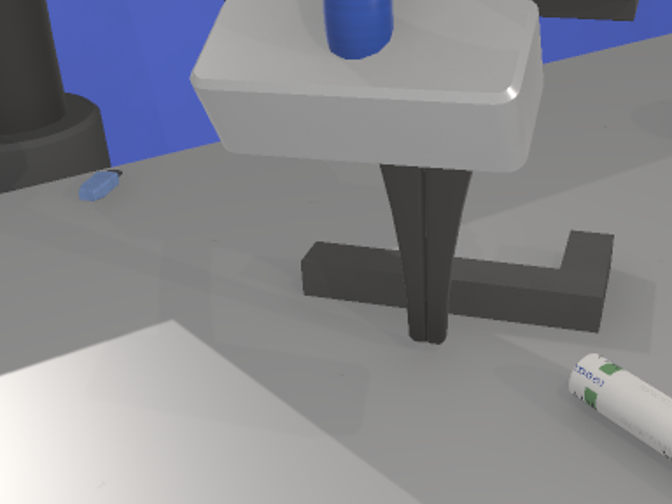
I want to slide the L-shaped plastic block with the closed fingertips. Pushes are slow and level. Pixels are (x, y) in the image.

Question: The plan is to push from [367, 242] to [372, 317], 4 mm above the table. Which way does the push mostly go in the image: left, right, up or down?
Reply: down

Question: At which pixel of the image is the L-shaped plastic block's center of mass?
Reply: [481, 281]

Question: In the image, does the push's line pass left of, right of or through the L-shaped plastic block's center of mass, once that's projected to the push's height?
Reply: Left of it

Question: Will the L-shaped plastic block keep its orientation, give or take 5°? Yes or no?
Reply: No
